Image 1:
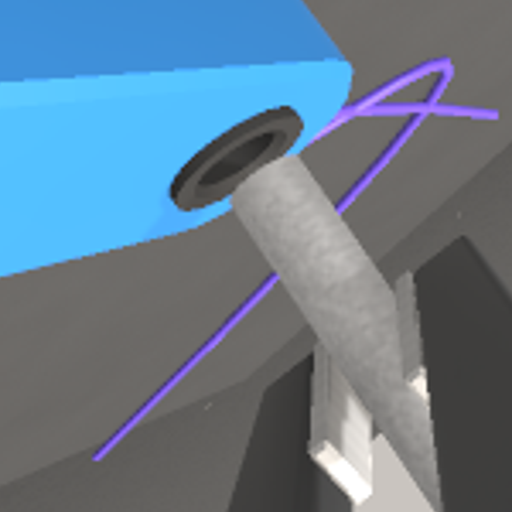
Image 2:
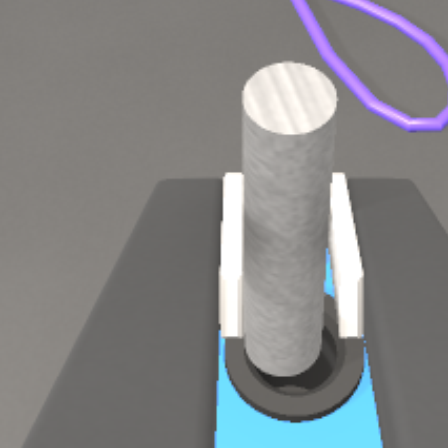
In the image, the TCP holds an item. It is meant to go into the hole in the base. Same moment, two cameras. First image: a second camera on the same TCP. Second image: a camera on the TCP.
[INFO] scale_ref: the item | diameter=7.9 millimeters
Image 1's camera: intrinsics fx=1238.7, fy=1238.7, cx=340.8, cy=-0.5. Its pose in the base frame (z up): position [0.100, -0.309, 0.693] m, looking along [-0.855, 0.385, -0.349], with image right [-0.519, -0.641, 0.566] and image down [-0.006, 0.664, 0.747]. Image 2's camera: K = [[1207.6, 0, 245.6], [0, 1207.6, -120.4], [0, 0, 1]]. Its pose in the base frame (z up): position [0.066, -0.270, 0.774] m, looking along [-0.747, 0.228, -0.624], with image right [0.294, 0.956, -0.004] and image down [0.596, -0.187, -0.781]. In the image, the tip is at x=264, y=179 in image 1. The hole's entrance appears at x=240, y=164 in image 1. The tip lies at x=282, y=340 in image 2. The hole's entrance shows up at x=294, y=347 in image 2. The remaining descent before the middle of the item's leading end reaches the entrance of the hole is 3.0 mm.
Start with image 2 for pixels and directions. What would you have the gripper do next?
Move the item 1 mm to the right and 1 mm further from the camera. Then guide it straight in.
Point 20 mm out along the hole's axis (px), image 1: x=357, y=337
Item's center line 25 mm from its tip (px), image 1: x=416, y=404
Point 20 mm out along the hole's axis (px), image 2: x=299, y=233
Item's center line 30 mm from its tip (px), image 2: x=288, y=154
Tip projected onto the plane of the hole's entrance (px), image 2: x=282, y=355
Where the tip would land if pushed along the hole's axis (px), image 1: x=247, y=155
